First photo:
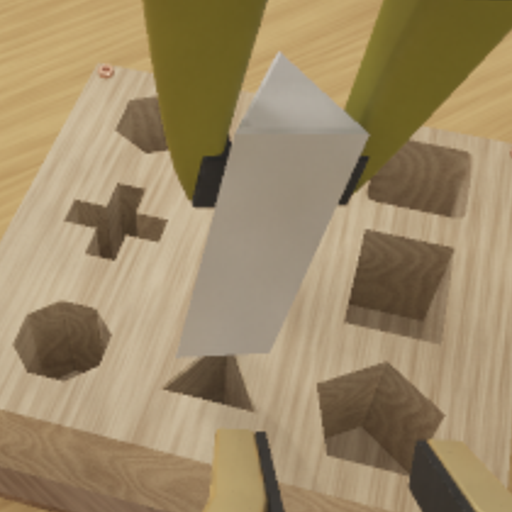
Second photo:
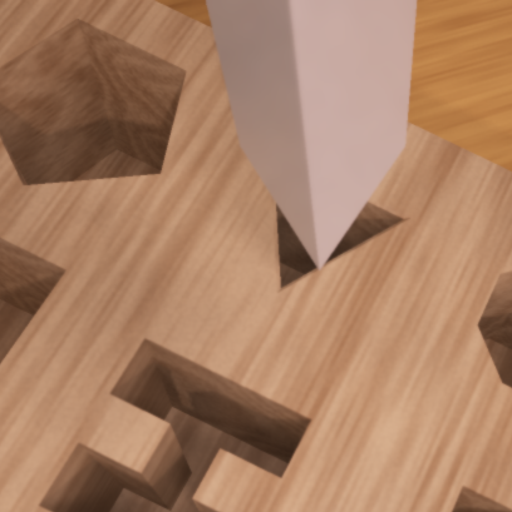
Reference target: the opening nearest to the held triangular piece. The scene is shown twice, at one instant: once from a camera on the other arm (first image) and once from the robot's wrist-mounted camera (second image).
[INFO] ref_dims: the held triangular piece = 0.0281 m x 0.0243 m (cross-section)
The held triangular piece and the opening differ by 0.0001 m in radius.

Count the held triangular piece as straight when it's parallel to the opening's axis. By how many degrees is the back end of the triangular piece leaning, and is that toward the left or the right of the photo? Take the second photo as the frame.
8°, toward the left.
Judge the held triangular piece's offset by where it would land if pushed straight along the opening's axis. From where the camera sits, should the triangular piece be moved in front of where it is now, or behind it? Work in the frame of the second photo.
behind
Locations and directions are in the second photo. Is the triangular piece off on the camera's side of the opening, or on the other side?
the camera's side
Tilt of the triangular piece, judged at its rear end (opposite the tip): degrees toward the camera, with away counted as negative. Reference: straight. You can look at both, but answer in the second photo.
-3°
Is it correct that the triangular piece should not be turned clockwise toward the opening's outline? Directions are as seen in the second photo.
No
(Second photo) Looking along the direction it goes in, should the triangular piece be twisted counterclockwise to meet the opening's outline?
No.
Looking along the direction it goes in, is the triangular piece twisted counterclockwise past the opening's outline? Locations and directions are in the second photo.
Yes.
